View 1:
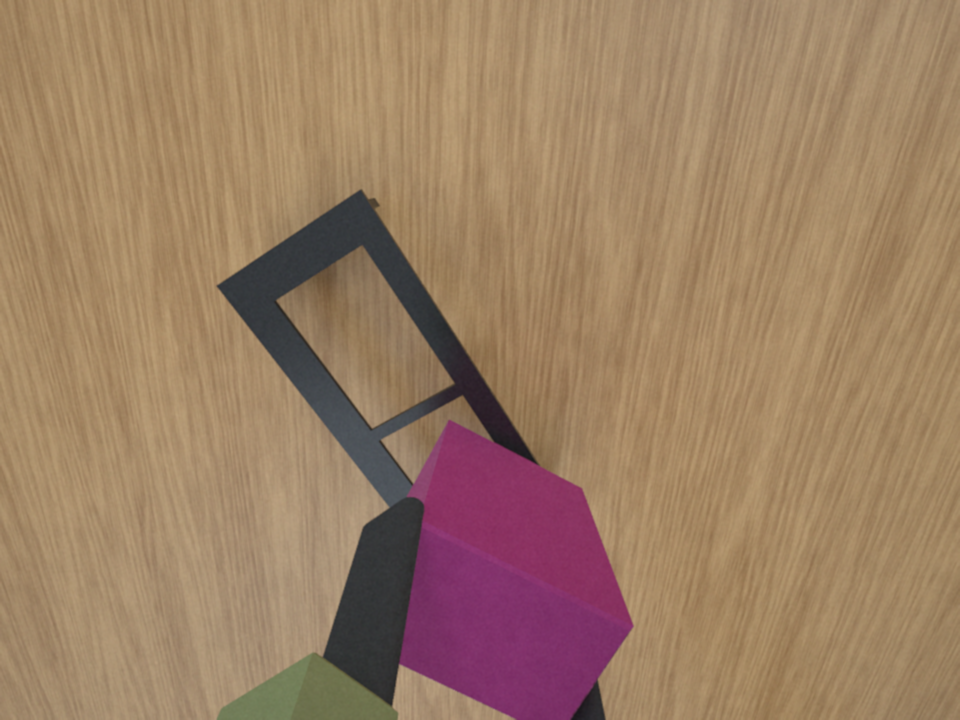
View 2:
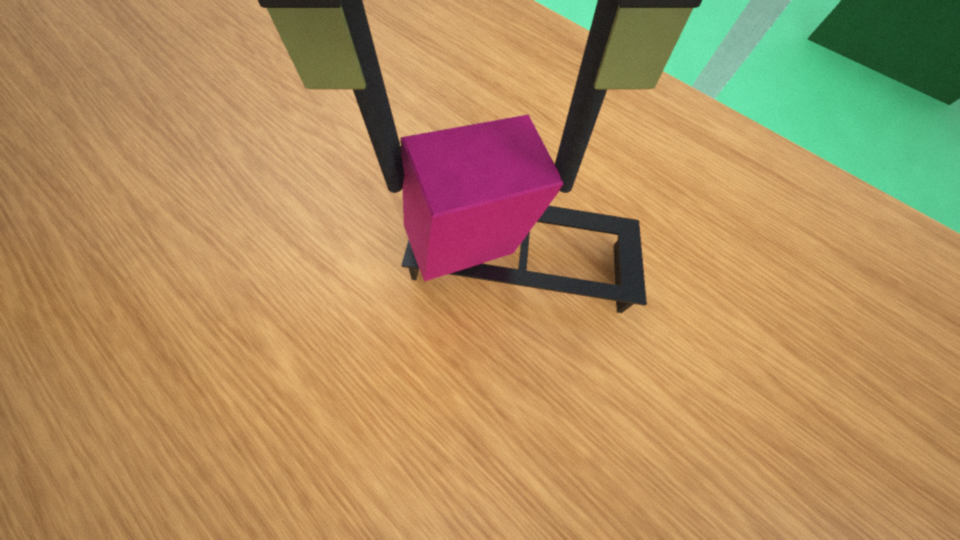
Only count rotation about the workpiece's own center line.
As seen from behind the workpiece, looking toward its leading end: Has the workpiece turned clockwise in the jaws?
no

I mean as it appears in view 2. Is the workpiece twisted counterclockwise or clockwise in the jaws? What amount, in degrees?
22 deg counterclockwise
